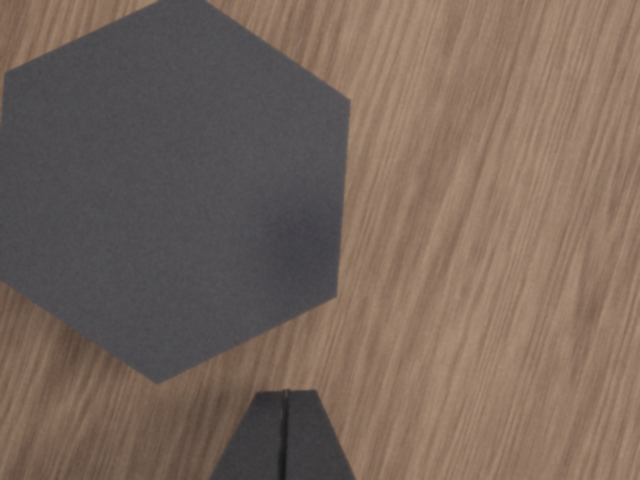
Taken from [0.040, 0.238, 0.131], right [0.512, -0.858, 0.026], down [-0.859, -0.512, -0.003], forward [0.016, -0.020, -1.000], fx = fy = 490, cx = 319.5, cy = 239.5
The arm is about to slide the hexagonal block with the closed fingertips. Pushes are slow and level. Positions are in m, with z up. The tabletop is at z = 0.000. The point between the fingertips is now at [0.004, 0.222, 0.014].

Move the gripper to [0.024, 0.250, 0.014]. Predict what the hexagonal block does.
It slides along with almost no turn.

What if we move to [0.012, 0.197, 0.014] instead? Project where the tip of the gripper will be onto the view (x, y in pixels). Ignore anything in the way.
[394, 427]

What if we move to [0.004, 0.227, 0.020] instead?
[268, 402]
